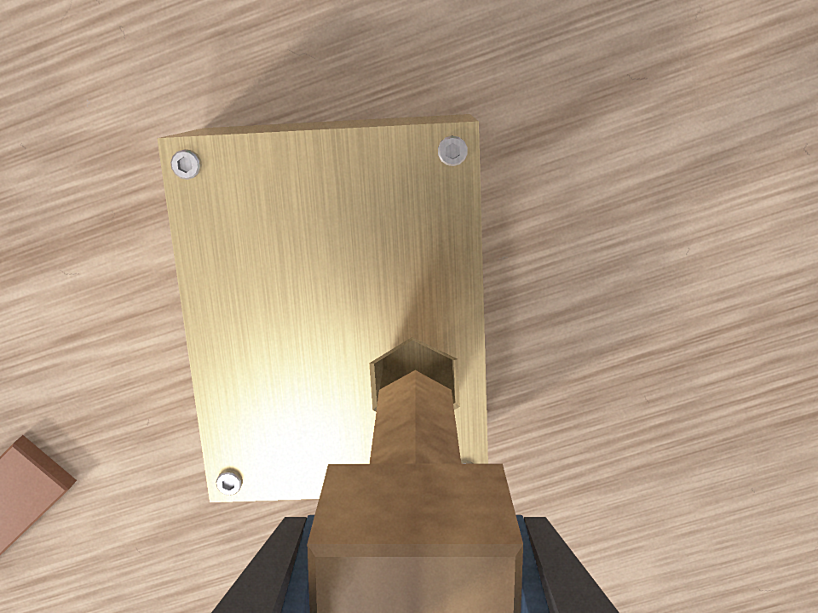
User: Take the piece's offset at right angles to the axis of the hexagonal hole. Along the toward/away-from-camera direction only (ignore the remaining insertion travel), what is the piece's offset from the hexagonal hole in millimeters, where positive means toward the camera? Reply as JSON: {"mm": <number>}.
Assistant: {"mm": -2}
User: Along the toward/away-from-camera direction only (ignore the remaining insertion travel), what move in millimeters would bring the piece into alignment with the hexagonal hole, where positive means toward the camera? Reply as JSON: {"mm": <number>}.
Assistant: {"mm": 2}
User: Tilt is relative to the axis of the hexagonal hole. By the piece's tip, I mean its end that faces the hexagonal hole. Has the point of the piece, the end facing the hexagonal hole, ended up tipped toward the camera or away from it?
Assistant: Away from it
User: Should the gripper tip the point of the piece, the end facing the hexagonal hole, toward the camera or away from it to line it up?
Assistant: Toward the camera
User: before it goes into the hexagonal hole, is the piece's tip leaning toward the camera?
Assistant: no
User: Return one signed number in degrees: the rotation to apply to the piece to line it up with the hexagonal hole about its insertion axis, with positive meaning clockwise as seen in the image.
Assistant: -2.9
